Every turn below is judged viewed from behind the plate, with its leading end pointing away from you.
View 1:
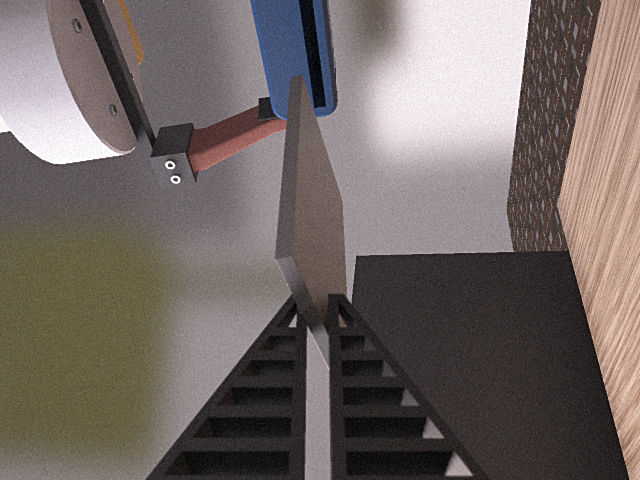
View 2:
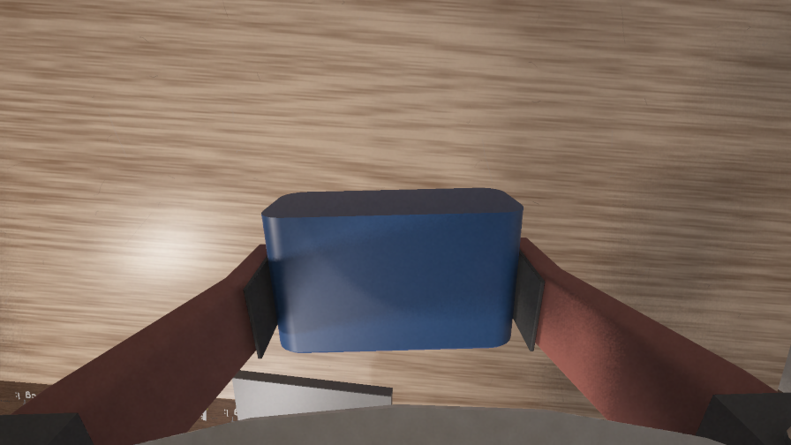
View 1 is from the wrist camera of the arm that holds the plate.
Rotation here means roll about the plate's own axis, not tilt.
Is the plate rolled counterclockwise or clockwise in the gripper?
Counterclockwise
